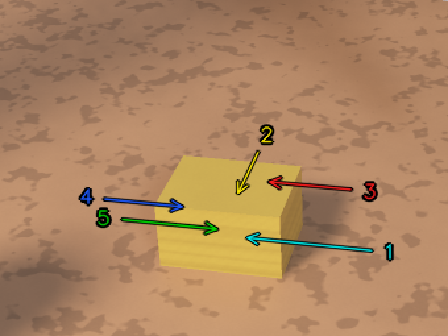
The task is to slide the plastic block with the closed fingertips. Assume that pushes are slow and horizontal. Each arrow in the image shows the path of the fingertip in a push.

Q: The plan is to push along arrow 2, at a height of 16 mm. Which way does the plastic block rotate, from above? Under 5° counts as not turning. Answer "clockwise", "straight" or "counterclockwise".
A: straight
